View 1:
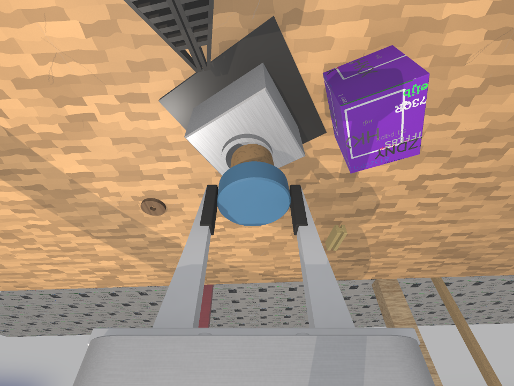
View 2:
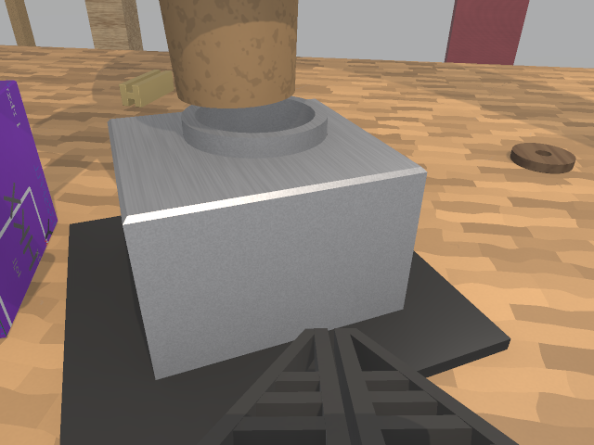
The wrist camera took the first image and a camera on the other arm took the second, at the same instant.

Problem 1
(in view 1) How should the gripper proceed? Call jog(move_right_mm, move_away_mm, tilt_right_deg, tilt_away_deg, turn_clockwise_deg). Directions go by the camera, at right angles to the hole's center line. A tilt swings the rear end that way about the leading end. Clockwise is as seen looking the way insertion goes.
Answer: jog(-3.7, 4.6, -1, 0, 0)

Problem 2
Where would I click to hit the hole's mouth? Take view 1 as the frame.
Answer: (247, 160)

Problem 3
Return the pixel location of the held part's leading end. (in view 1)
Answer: (252, 161)

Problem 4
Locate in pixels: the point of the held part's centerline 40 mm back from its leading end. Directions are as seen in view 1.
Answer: (254, 200)

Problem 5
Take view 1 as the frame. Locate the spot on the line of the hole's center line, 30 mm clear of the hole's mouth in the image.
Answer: (247, 186)

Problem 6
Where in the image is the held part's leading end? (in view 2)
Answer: (236, 91)

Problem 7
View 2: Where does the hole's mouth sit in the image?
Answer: (255, 112)

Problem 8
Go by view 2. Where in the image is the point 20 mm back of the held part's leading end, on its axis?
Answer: (230, 9)

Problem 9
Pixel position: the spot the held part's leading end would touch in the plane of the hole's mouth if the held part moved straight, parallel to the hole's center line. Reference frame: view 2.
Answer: (238, 116)

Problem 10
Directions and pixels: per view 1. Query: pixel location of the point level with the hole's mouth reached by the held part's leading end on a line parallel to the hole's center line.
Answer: (251, 155)
